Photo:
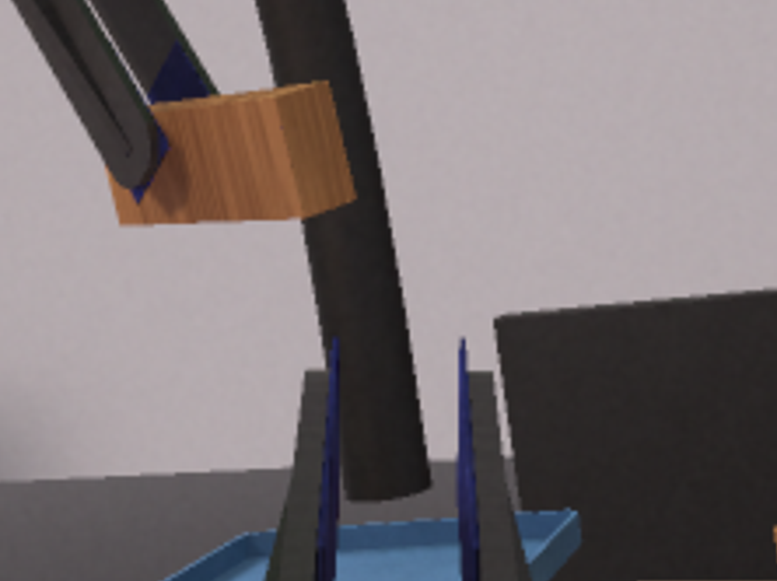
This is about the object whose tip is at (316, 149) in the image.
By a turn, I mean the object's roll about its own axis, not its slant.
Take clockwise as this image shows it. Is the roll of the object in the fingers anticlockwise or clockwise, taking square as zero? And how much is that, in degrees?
anticlockwise, 12.7°

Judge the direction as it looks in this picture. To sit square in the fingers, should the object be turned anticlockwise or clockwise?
clockwise

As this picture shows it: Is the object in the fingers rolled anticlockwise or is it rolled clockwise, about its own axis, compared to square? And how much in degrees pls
anticlockwise, 12.7°
